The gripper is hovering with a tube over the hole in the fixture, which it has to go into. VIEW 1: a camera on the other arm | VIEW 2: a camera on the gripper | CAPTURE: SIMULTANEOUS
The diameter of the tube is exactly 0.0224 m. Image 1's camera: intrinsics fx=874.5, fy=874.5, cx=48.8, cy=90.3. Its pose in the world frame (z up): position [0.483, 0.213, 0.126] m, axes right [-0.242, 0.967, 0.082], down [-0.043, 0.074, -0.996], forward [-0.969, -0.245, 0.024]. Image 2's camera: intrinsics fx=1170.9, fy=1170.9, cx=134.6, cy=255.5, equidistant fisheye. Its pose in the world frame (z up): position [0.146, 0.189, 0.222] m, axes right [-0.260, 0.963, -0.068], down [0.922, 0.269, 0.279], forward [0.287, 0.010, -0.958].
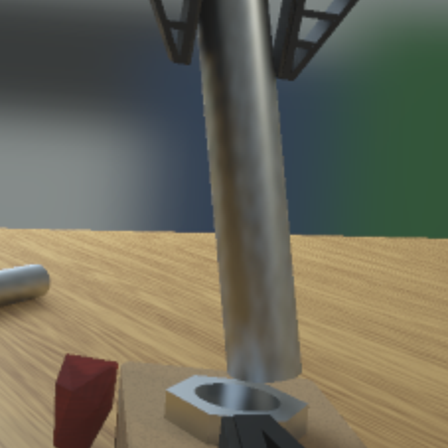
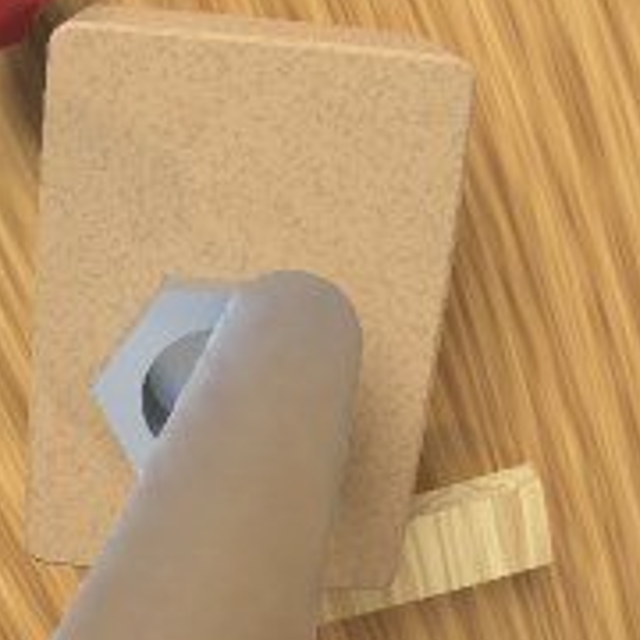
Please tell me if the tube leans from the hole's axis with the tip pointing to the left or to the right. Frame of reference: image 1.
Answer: right

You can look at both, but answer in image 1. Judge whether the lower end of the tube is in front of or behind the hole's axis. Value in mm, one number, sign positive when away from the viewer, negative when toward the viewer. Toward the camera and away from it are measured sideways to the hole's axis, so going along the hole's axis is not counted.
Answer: 15.0

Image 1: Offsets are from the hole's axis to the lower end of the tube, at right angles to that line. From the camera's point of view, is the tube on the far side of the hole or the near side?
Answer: The far side
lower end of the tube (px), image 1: (264, 371)
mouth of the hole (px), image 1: (237, 396)
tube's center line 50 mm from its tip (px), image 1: (249, 208)
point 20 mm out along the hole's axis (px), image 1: (242, 328)
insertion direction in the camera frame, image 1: [-0.08, 1.00, -0.02]
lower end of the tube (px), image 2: (290, 339)
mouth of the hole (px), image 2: (217, 400)
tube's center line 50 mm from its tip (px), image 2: (243, 483)
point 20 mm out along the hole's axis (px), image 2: (217, 454)
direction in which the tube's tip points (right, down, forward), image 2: [0.23, -0.27, 0.94]
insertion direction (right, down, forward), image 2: [0.07, -0.28, 0.96]
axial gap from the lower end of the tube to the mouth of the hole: 4.6 mm
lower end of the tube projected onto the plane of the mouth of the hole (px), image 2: (289, 329)
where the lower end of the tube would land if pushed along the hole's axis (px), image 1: (263, 386)
